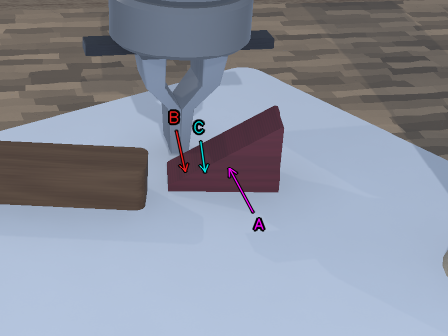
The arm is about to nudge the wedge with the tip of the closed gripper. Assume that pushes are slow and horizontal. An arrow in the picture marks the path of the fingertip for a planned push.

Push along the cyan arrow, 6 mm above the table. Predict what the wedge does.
It slides, and turns counterclockwise by about 55° (seen from above).
